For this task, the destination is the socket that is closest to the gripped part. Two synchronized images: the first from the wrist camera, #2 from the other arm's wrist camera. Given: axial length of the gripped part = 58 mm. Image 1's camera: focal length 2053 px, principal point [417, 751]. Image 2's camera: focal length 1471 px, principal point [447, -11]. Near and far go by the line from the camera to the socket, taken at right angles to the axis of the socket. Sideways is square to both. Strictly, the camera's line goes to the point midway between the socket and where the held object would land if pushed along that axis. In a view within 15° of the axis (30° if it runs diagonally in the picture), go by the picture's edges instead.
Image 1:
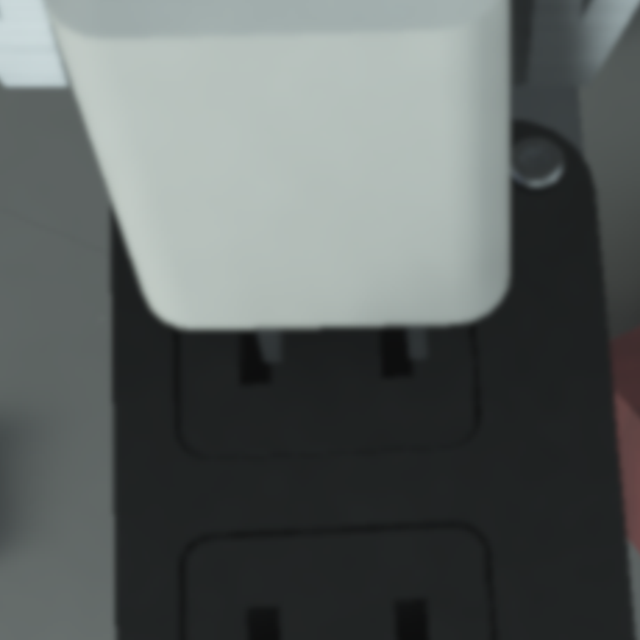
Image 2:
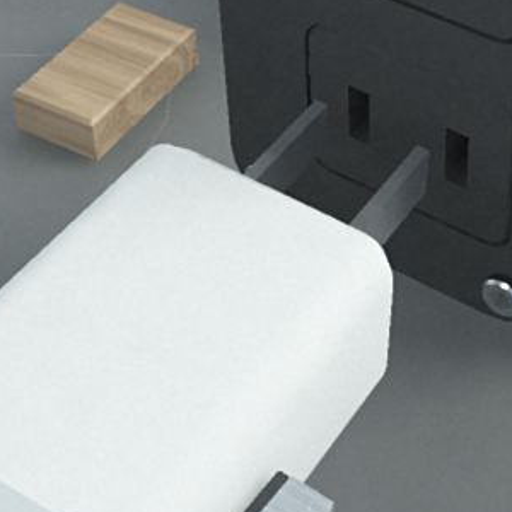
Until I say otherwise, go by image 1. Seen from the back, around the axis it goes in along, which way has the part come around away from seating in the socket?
Clockwise
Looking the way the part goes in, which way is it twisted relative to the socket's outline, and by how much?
Clockwise, 3°
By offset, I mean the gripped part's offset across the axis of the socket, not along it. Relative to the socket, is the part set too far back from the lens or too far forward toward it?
Too far forward toward the lens, 0.9 mm.
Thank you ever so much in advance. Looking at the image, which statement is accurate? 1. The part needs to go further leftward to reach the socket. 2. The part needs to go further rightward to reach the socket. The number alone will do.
1
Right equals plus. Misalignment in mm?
2.0 mm
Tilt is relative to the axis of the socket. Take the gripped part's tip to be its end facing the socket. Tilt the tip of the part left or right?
Left
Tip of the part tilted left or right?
Right
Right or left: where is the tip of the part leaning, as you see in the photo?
right
